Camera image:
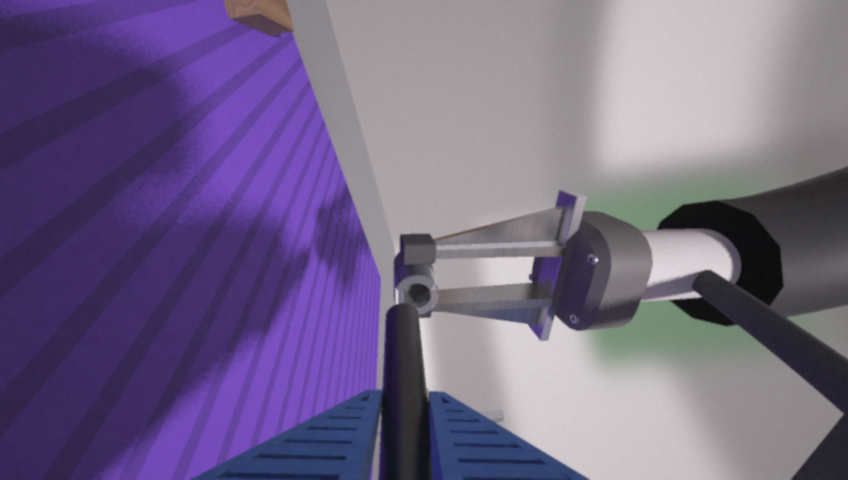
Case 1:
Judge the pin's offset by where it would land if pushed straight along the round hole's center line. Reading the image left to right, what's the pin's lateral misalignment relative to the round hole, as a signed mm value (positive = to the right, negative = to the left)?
-6.6 mm
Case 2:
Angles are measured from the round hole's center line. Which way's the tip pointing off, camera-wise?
Toward the camera.
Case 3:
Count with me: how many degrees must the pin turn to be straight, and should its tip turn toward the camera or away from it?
3.6 degrees, away from the camera.
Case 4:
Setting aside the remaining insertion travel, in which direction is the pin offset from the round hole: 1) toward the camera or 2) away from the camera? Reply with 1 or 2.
1
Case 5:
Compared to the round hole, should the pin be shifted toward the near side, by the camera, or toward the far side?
Toward the far side, 4.8 mm.
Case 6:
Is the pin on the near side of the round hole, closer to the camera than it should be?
Yes
